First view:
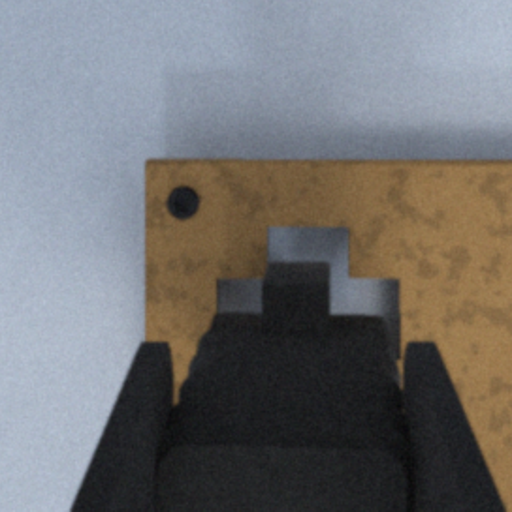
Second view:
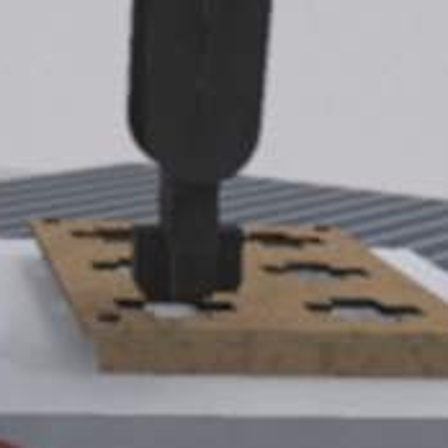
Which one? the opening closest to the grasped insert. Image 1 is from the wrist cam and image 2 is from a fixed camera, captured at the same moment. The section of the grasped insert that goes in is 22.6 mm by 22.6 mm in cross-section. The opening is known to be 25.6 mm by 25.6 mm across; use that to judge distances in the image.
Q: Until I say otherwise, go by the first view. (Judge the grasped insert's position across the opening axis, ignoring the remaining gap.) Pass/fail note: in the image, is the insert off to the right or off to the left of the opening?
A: Off to the left
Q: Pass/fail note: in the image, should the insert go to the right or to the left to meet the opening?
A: To the right
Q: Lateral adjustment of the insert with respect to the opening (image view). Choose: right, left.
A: Right
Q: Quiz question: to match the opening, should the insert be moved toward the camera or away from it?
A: Toward it
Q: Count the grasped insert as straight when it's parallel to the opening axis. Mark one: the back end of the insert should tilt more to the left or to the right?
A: right
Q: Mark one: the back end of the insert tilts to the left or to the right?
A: left
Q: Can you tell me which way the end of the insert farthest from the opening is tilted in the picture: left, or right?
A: Left
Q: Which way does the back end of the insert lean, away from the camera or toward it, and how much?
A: Toward the camera, 2 degrees.
